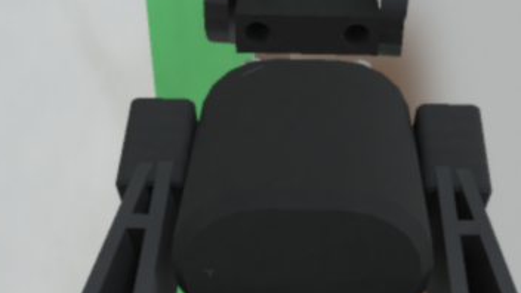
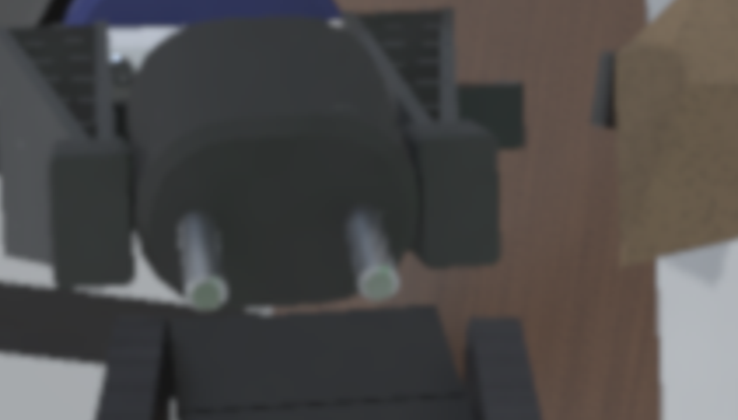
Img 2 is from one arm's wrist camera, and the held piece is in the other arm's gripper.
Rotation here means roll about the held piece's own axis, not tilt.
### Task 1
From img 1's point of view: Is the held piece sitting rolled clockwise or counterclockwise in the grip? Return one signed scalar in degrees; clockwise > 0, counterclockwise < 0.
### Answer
0
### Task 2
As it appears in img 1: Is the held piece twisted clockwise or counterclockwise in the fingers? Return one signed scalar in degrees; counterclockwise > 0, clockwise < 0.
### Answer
0
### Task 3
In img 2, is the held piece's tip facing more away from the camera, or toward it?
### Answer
toward
